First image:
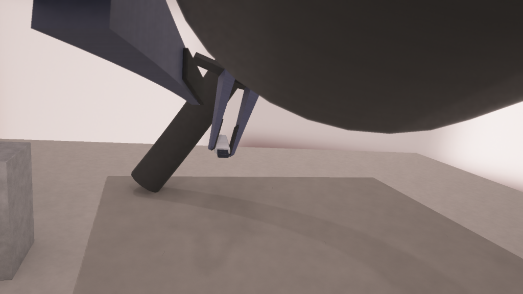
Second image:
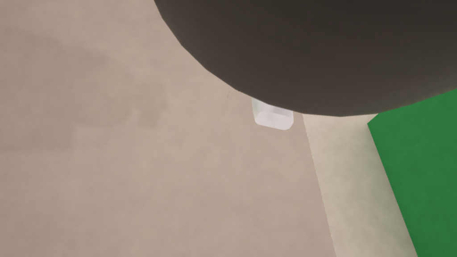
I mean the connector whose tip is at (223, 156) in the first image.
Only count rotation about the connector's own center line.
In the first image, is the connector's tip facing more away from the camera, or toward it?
Toward
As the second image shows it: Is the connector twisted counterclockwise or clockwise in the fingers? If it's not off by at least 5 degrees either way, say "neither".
Clockwise
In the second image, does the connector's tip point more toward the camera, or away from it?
Away
